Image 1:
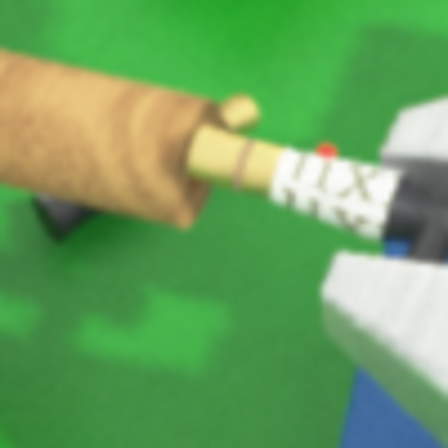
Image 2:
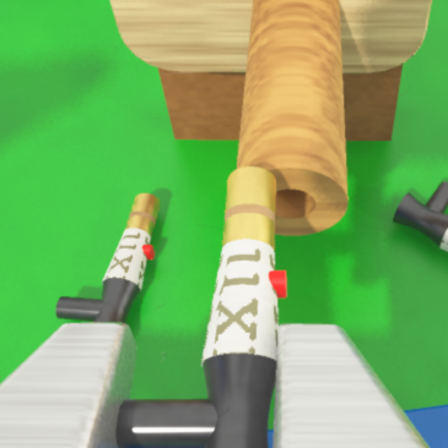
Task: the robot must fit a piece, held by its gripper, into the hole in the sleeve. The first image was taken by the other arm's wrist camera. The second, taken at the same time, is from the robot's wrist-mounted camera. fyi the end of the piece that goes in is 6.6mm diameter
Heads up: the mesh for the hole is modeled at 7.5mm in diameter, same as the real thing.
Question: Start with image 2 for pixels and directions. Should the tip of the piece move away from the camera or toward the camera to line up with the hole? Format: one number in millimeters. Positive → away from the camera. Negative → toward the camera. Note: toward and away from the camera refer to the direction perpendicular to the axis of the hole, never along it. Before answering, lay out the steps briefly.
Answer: Image 2: tip at [252, 179], hole at [290, 204]
Image 1: tip at [196, 151], hole at [199, 164]
Let g be the gap along the axis, d the offset away from image 2's camera, and s the offset to the right in image 2
s ≈ -5.7 mm
In image 2 it looks -3.3 mm out along the axis: 0.81 g + 0.59 d + 0.02 s = -3.3
In image 1 it looks -1.5 mm across the axis (down is positive): 0.68 d - 0.74 s = -1.5
Solving: g = 2.2 mm, d = -8.4 mm
Final answer: 8.4

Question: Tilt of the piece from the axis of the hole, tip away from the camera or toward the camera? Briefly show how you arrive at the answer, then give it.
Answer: If it were straight, the piece would be seen about 52° from end-on
It's seen about 57° from end-on
Its rear end leans 57 - 52 = 5° away from the camera, so its tip points toward the camera
Final answer: Toward

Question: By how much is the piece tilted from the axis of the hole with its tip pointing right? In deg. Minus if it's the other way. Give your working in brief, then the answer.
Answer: Tip at [252, 179]
30 mm back along its center line: [239, 403]
If it were straight, that would be at [235, 395]
The difference has a component of 3.2 px right
At about 9.13 px/mm, that's 3.2 / 9.13 = 0.4 mm
Its rear end leans asin(0.4 / 30) = 1° that way, so its tip points left
Final answer: -1

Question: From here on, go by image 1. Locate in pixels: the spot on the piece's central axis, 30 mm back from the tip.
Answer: [424, 217]

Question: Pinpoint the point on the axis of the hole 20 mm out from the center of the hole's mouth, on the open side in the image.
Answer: [345, 198]

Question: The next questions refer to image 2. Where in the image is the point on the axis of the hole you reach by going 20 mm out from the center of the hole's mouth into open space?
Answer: [287, 326]

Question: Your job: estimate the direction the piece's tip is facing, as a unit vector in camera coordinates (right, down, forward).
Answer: [-0.01, -0.83, 0.55]

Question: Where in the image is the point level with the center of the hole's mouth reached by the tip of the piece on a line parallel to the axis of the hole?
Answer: [253, 166]

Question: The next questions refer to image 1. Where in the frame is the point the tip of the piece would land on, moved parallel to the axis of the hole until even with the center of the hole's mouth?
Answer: [179, 146]

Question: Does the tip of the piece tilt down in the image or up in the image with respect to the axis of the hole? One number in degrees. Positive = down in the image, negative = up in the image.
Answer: -3

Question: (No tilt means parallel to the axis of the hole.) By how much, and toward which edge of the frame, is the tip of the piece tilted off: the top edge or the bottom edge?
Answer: 3° toward the top edge
